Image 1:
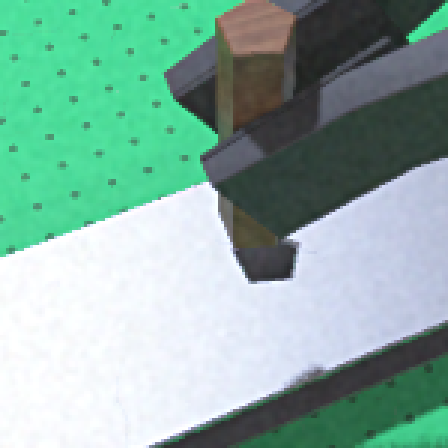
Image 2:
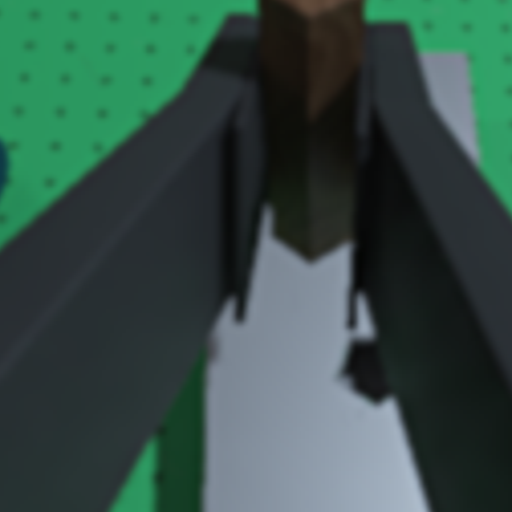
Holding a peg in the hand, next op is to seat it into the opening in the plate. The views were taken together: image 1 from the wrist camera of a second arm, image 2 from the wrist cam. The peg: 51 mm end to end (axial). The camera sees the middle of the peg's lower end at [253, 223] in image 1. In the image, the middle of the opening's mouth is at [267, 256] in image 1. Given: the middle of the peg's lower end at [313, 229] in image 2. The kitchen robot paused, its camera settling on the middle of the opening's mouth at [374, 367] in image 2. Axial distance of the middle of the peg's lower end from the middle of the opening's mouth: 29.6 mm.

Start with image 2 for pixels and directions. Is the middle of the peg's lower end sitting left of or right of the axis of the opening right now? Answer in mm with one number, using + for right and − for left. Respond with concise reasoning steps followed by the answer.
Leading end at [313, 229], opening at [374, 367]
Gap along the axis ≈ 29.6 mm
Pushed straight in, it lands at [308, 320]
Its miss has a component of 71.7 px left
Scale that way ≈ 6.2 px/mm
Offset = 71.7 / 6.2 = 11.6 mm
=> -11.6

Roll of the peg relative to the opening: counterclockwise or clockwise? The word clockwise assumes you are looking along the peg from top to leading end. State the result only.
clockwise

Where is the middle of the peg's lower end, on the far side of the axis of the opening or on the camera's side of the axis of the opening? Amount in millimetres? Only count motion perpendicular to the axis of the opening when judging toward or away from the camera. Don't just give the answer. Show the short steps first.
Image 2: leading end at [313, 229], opening at [374, 367]
Image 1: leading end at [253, 223], opening at [267, 256]
Let g be the gap along the axis, d the offset away from image 2's camera, and s the offset to the right in image 2
s ≈ -11.6 mm
In image 2 it looks 17.4 mm out along the axis: 0.4 g + 0.91 d + 0.07 s = 17.4
In image 1 it looks 5.4 mm out along the axis: 0.55 g - 0.28 d + 0.78 s = 5.4
Solving: g = 29.8 mm, d = 6.9 mm
=> far side, 6.9 mm
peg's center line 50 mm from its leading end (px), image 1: [256, 31]
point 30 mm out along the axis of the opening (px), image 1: [271, 159]
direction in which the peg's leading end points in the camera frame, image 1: [-0.03, 0.60, 0.80]
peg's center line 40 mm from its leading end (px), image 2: [312, 42]
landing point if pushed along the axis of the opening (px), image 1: [250, 315]

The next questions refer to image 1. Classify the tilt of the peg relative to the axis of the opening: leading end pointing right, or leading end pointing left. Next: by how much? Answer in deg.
0 deg
